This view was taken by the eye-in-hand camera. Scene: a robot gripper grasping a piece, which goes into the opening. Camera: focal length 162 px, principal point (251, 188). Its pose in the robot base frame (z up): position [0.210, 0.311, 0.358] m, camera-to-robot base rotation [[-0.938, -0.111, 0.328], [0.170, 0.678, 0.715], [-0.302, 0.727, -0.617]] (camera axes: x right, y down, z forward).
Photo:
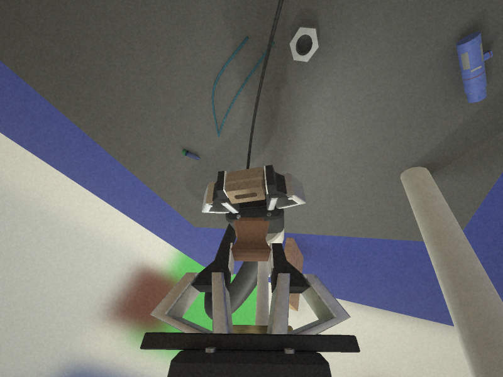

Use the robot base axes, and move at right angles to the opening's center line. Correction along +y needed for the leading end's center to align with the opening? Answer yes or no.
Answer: No
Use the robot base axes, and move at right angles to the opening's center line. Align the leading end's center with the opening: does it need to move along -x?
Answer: No
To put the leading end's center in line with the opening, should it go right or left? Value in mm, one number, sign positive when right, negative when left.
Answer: -6
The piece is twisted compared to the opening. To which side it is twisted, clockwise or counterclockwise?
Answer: Clockwise
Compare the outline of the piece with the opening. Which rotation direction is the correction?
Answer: Counterclockwise
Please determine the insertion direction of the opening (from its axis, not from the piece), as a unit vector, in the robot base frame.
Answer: [0.28, 0.00, -0.96]
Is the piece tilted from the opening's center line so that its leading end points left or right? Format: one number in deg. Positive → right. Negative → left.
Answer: -1
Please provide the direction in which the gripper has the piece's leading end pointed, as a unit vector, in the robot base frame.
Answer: [0.29, -0.03, -0.96]
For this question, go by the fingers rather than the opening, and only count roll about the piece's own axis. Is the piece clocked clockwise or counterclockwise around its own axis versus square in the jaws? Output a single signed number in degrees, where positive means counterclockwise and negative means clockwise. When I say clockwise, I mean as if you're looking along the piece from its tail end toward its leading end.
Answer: 0
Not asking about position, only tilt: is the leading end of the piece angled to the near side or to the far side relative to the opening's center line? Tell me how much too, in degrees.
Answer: Near side, 2 degrees
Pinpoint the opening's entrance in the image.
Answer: (245, 196)
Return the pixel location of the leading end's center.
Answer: (251, 219)
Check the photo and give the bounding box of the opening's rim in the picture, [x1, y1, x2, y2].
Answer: [234, 192, 257, 199]
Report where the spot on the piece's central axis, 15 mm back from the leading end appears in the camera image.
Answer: (251, 236)
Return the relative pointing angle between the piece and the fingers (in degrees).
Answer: 0 degrees
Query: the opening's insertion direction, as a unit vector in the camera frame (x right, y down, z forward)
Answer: [0.03, -0.73, 0.68]
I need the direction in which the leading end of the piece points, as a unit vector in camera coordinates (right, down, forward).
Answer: [0.01, -0.75, 0.66]
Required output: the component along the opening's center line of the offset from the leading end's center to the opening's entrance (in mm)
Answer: 23 mm
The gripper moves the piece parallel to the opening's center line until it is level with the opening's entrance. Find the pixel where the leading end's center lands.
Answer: (252, 197)
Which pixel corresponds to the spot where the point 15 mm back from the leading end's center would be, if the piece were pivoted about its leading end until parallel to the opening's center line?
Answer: (250, 236)
